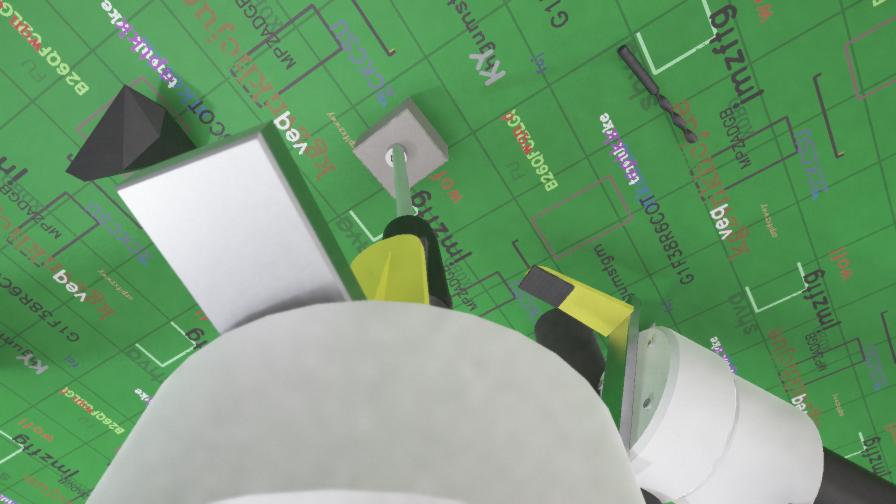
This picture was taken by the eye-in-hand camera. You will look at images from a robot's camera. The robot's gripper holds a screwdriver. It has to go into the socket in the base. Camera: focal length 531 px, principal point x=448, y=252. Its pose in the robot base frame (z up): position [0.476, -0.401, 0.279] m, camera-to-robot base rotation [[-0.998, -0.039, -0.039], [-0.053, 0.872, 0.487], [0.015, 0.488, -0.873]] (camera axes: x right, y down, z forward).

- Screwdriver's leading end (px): x=397, y=150
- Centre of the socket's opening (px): x=396, y=157
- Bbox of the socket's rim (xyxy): [390, 152, 401, 163]
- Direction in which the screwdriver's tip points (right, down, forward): [-0.12, -0.48, 0.87]
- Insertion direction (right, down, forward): [-0.01, -0.49, 0.87]
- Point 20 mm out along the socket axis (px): x=392, y=173
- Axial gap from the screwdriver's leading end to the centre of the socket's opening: 25.3 mm
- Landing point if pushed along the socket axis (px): x=401, y=132
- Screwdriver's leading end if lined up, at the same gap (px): x=391, y=177
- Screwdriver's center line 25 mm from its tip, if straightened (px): x=393, y=171
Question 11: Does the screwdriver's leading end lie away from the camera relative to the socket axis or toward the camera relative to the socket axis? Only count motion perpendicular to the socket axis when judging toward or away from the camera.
Toward
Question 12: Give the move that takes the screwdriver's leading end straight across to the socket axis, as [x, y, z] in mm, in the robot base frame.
[2.4, 12.2, 0.0]
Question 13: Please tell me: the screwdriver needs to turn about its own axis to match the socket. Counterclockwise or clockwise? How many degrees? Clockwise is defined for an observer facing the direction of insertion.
17° counterclockwise
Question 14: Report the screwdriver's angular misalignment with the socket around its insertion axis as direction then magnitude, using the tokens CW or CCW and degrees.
CW 17
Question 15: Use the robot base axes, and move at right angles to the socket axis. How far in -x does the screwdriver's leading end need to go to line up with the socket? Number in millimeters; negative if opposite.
-2.4
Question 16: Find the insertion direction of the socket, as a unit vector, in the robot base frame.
[0.00, 0.00, -1.00]
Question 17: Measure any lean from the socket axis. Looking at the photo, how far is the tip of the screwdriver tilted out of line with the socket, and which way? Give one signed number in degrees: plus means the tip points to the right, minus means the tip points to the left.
-6°
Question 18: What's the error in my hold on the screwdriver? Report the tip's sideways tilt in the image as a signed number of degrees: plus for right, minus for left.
-6°
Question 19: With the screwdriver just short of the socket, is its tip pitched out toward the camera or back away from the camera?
Back away from the camera
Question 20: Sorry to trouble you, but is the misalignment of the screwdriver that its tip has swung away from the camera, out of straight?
Yes
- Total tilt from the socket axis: 6°
